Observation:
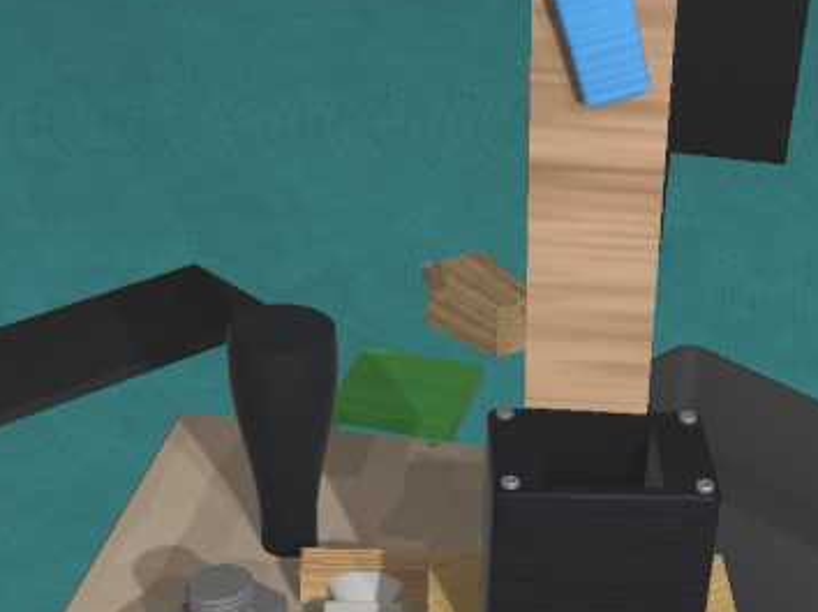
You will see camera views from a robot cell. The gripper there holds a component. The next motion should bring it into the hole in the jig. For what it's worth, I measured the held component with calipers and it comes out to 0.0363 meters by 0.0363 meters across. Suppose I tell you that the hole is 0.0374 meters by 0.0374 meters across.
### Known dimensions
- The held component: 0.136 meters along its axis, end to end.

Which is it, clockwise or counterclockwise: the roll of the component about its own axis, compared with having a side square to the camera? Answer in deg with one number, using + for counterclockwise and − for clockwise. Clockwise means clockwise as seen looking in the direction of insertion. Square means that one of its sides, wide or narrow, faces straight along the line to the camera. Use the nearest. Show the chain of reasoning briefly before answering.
Across its tip, its midline runs from (533, 377) to (644, 383)
Square to the camera, that would run from (533, 378) to (644, 383)
So it's rolled about 1° clockwise
Answer: -1

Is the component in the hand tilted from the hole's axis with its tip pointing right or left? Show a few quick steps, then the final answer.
Tip at (588, 380)
50 mm back along its center line: (595, 231)
If it were straight, that would be at (601, 226)
The difference has a component of 5.6 px left
At about 3.49 px/mm, that's 5.6 / 3.49 = 1.6 mm
Its upper end leans asin(1.6 / 50) = 2° that way, so its tip points right
Answer: right

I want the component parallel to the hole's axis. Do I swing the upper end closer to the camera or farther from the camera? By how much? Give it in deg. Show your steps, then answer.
Tip at (588, 380)
50 mm back along its center line: (595, 231)
If it were straight, that would be at (601, 226)
The difference has a component of 4.8 px closer to the camera
At about 1.44 px/mm, that's 4.8 / 1.44 = 3.3 mm
Its upper end leans asin(3.3 / 50) = 4° that way, so its tip points farther from the camera
Answer: farther, 4 degrees

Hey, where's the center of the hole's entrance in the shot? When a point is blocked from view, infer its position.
(599, 454)

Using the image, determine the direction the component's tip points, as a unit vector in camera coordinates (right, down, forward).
[-0.03, 0.75, 0.66]

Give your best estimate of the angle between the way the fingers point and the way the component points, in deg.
16 degrees

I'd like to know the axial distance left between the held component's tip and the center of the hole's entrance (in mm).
25.4 mm

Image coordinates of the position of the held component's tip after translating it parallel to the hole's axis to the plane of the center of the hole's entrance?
(582, 452)
